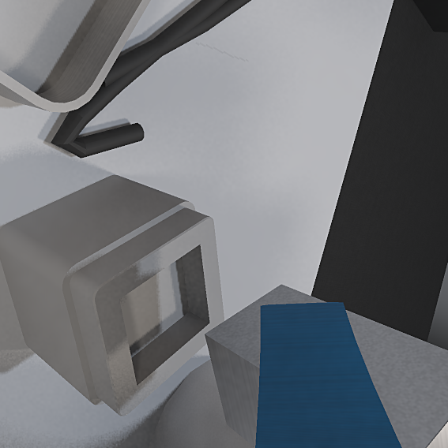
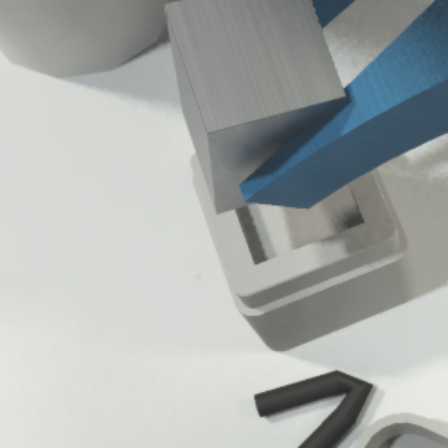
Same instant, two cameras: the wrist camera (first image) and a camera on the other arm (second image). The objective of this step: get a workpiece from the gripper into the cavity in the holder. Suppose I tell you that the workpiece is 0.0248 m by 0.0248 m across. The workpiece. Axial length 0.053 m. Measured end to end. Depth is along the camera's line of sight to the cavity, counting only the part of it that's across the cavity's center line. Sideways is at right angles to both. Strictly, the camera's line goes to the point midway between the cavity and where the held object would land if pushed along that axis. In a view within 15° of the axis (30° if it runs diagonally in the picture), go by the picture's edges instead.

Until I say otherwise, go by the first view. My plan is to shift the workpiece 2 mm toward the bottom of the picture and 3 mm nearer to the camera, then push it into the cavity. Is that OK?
No. Swing the workpiece's tail end 15° further from the camera, pivoting on its leading end. Then make that move, and slide it straight in.
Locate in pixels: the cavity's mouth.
[169, 312]
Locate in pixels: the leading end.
[254, 351]
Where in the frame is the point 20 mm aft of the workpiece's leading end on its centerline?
[314, 386]
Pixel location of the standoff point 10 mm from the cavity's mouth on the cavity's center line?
[195, 327]
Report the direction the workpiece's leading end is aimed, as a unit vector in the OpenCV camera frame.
[-0.62, -0.04, 0.78]
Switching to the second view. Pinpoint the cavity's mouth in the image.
[291, 194]
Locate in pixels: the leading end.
[254, 148]
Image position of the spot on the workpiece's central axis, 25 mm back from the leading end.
[254, 108]
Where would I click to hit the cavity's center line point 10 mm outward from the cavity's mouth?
[283, 178]
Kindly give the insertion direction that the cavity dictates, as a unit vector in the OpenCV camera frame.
[0.01, 0.37, 0.93]
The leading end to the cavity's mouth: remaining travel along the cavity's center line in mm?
27 mm
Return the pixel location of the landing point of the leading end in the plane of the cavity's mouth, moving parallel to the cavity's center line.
[277, 196]
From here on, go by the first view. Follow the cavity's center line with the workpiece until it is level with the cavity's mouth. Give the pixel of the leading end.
[178, 308]
